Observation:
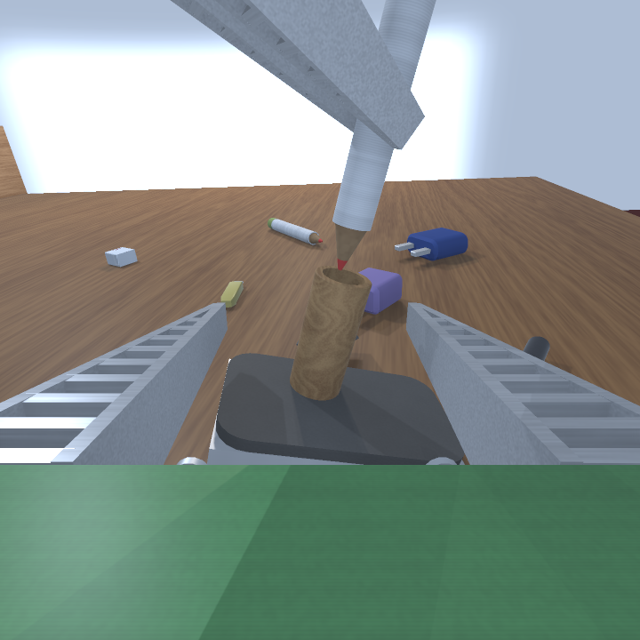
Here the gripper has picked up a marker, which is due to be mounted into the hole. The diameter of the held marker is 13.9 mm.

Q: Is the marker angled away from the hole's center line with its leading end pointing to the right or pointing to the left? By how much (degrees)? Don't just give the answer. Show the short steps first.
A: Leading end at [339, 269]
50 mm back along its center line: [378, 121]
If it were straight, that would be at [378, 121]
The difference has a component of 0.0 px to the right
At about 3.18 px/mm, that's 0.0 / 3.18 = 0.0 mm
Its back end leans asin(0.0 / 50) = 0° that way
Final answer: 0°

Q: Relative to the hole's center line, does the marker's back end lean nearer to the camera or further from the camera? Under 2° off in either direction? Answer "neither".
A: neither

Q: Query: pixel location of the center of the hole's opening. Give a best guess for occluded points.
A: [343, 276]

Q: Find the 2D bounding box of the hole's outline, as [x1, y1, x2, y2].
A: [322, 268, 365, 285]

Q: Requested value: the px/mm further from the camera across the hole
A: 0.8

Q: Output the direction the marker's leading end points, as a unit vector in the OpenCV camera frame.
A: [-0.22, 0.88, 0.41]

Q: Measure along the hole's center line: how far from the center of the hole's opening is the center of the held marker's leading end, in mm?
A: 1.1 mm

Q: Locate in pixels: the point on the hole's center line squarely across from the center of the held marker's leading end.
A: [344, 273]

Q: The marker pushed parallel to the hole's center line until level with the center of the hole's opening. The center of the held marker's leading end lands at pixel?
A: [339, 272]

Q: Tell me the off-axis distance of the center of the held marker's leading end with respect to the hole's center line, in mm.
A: 3.5

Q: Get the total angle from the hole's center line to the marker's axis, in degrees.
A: 0
